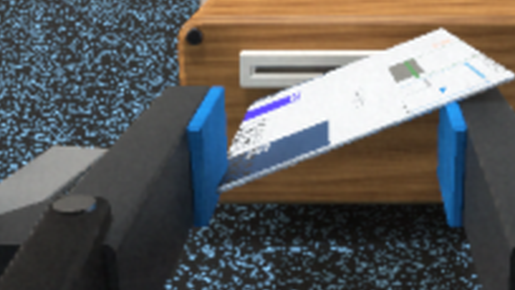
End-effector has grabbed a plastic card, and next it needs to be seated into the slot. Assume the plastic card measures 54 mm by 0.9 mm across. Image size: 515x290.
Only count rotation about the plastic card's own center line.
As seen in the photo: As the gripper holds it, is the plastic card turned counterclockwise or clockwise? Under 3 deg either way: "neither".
counterclockwise
